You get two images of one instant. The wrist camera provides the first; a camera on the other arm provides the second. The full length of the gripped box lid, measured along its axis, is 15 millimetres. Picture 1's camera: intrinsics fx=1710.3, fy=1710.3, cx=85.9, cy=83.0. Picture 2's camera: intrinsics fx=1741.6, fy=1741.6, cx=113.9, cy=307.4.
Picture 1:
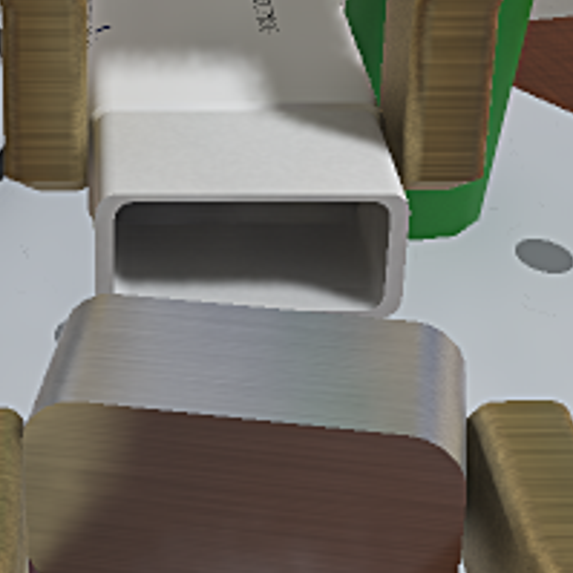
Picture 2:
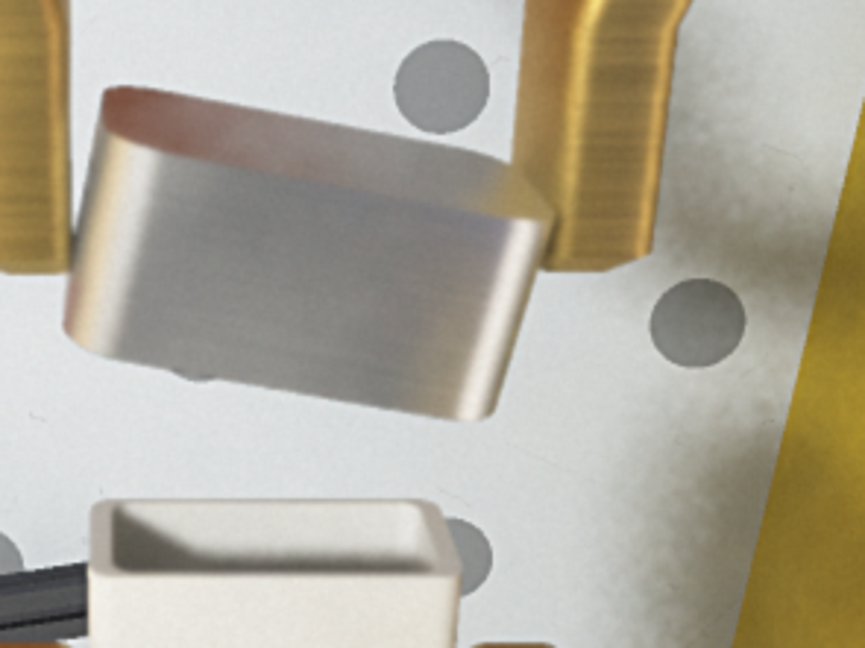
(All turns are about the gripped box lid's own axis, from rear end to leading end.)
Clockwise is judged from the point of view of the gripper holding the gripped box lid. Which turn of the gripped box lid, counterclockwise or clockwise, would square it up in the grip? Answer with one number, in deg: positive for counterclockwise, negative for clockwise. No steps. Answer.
0

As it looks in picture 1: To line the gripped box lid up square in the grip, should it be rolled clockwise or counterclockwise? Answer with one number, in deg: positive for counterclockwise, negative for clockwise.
0
